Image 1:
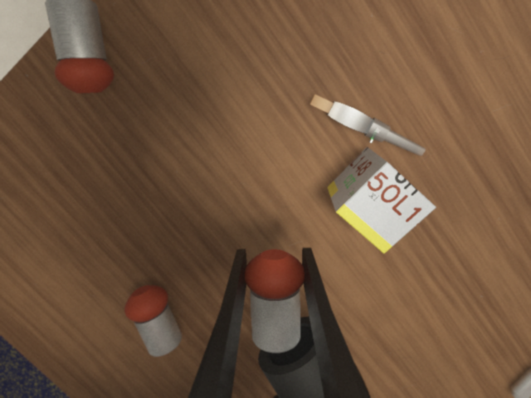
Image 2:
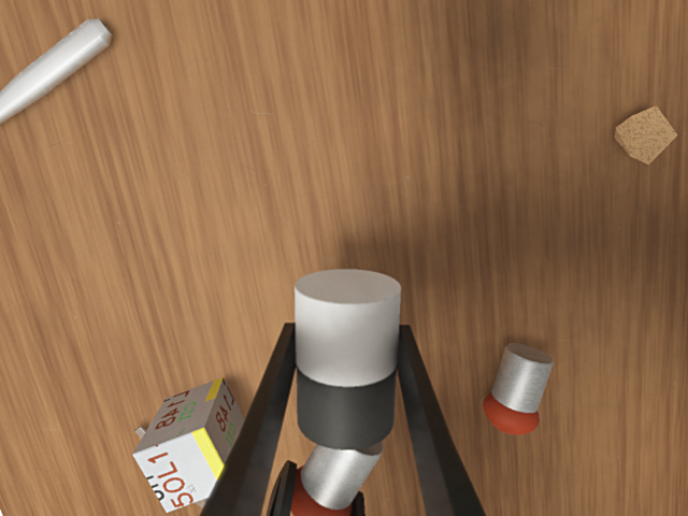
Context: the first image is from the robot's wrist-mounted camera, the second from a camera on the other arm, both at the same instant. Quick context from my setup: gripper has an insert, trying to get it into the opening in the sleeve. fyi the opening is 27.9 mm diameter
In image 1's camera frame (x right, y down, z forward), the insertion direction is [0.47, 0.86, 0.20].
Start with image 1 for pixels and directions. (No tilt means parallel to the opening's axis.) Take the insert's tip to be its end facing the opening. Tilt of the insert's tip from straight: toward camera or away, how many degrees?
Away, 9°
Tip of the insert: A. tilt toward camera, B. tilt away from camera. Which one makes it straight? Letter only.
A
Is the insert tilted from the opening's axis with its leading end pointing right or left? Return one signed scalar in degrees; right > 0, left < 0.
-25
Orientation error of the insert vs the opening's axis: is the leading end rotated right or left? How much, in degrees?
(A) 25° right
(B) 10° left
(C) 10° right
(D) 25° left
D
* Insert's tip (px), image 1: (276, 337)
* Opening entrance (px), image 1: (291, 343)
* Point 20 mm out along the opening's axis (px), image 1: (274, 313)
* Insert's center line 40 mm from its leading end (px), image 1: (274, 268)
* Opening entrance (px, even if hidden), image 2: (345, 417)
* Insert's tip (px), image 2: (358, 432)
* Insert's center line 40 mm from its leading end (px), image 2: (316, 500)
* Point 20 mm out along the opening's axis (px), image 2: (344, 456)
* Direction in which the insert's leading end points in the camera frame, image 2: [0.46, -0.86, -0.23]
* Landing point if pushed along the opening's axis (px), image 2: (358, 418)
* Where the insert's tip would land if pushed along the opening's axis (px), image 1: (282, 347)
